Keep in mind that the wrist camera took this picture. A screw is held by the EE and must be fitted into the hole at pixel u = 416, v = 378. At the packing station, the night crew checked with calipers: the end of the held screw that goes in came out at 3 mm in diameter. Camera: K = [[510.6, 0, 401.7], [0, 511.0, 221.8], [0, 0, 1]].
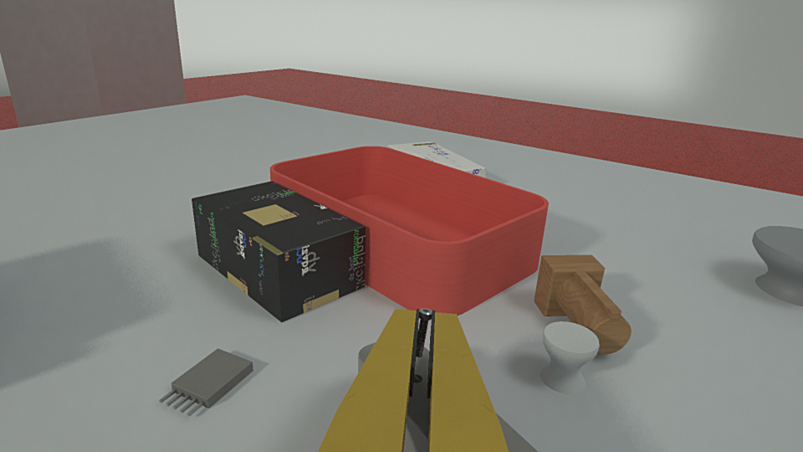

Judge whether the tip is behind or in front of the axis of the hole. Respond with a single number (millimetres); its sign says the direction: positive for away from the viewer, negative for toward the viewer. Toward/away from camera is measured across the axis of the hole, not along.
+6
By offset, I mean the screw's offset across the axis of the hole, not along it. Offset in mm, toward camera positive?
-6 mm
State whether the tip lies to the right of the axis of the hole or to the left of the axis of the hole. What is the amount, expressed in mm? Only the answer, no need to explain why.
0 mm
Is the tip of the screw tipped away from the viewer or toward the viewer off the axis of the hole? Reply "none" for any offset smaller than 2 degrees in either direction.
toward
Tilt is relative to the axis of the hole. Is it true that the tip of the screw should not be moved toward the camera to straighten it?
Yes
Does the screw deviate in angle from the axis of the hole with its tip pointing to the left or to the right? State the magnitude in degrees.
left, 5.7 degrees
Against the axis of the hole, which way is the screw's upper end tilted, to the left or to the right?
right
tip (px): (418, 355)
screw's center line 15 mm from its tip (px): (425, 315)
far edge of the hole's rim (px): (416, 374)
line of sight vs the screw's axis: 63.1 degrees
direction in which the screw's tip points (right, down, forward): [-0.15, 0.96, 0.22]
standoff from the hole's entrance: 5 mm
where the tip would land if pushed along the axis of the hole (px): (417, 367)
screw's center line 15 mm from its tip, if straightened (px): (420, 318)
